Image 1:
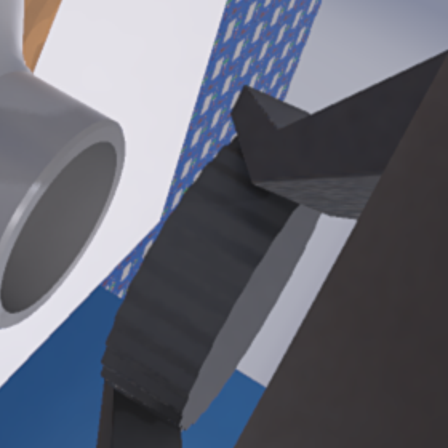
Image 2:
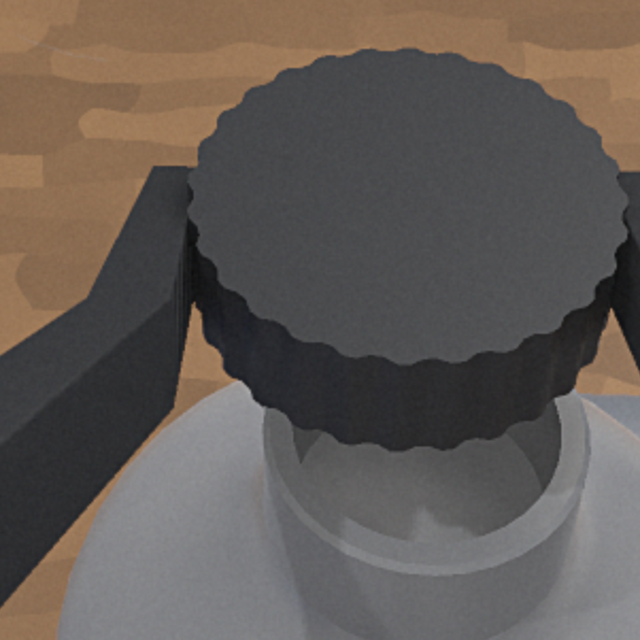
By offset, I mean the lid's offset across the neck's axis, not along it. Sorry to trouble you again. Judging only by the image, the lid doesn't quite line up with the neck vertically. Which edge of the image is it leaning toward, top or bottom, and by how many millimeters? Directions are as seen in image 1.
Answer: Top, 4.8 mm

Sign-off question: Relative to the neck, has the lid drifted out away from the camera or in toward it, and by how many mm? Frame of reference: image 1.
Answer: Out away from the camera, 3.8 mm

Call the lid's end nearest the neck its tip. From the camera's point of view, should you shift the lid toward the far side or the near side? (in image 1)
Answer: The near side

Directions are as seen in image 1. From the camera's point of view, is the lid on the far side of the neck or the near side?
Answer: The far side
